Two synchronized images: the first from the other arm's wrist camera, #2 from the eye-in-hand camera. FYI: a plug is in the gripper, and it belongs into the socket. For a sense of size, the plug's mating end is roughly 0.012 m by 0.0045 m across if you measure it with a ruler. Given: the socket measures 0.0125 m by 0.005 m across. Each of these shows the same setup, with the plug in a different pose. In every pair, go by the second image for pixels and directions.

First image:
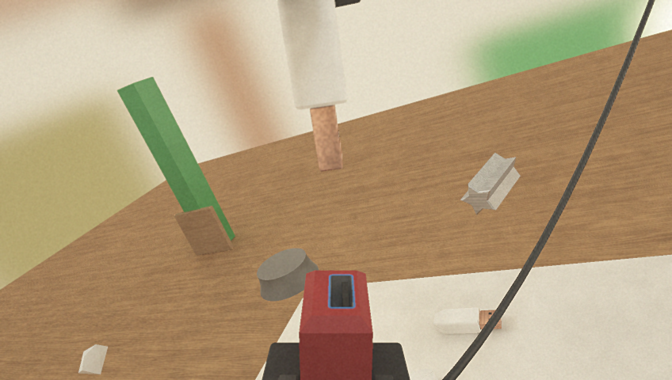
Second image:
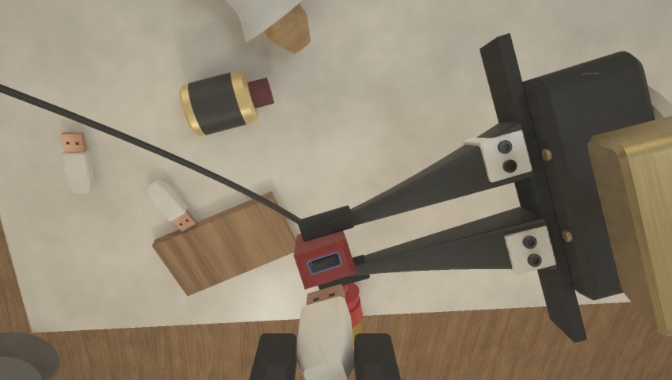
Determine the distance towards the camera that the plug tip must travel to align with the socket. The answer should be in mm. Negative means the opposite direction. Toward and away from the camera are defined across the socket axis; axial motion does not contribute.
2

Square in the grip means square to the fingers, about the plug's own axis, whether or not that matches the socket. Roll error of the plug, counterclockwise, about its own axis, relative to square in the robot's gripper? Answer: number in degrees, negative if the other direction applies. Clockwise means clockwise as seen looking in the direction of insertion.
18
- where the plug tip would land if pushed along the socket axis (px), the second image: (323, 268)
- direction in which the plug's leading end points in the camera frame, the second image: [-0.02, -0.26, 0.96]

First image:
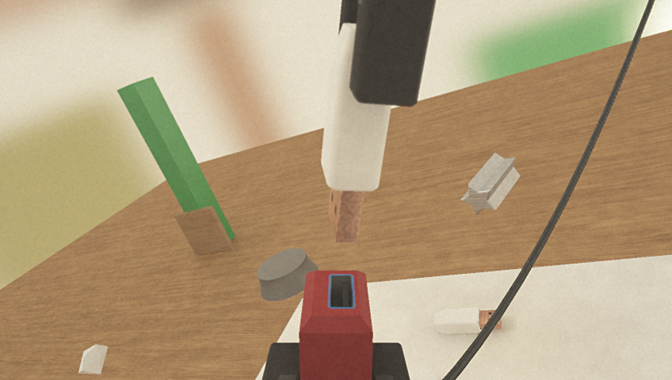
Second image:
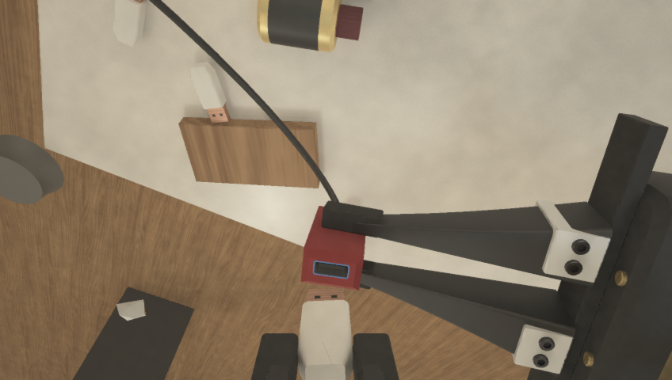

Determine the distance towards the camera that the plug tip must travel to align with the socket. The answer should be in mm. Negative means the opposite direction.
0

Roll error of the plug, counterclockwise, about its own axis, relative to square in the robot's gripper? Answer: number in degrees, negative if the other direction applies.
3
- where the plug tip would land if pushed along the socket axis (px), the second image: (331, 269)
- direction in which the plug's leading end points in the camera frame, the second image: [-0.02, -0.26, 0.96]

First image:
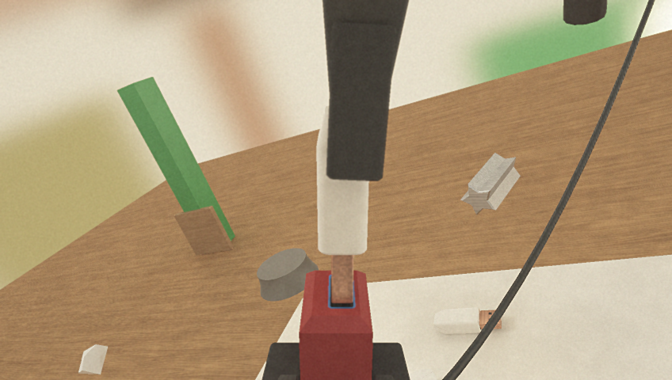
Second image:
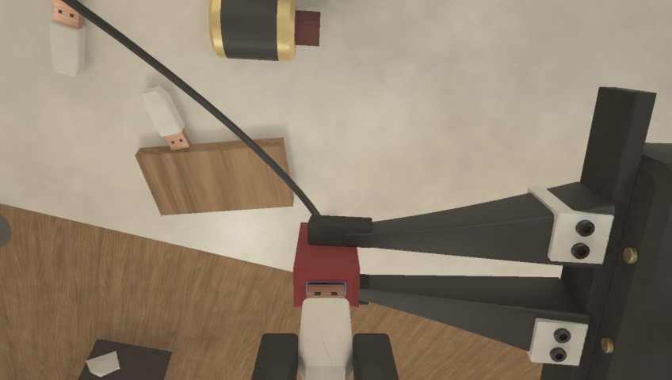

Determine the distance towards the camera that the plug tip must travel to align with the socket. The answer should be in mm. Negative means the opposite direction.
0

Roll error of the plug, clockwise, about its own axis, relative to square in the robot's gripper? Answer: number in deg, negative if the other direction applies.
0
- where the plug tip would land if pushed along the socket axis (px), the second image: (326, 289)
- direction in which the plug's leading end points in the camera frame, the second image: [-0.02, -0.31, 0.95]

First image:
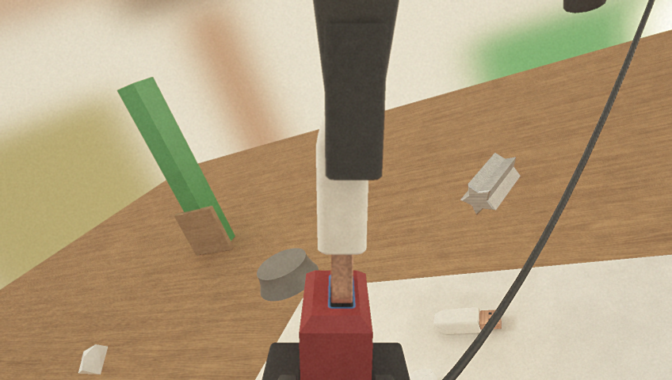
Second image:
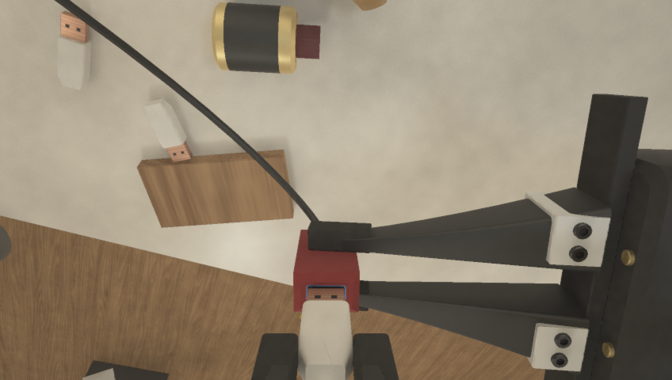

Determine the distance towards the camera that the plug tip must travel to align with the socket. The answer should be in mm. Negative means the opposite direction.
0

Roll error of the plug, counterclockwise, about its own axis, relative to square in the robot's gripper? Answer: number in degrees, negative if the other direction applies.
0
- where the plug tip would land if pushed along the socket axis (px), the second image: (326, 293)
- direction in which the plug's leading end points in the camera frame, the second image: [-0.02, -0.26, 0.96]

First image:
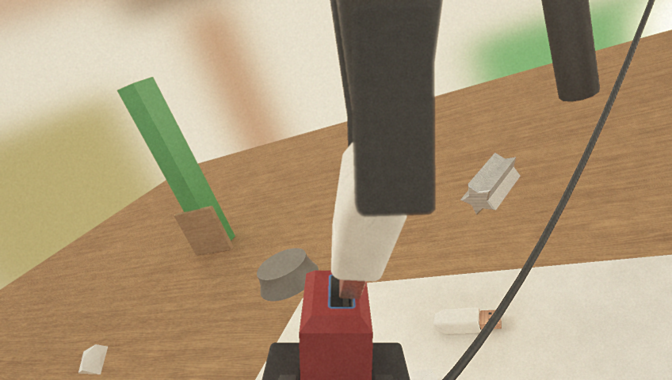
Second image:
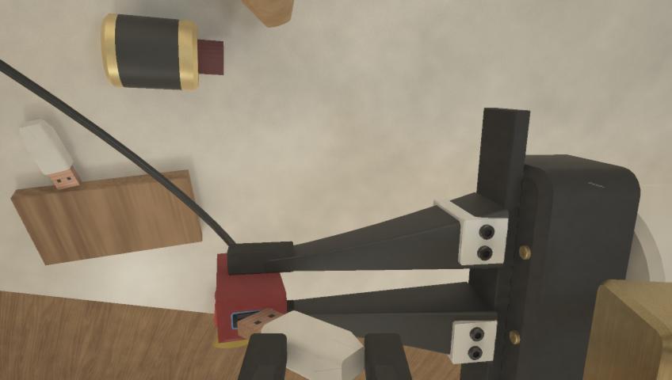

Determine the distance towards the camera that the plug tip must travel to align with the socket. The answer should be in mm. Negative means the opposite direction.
-2

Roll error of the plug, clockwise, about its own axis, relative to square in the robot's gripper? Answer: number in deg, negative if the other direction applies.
-4
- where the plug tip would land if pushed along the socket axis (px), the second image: (252, 313)
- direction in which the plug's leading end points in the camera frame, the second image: [-0.76, -0.08, 0.65]
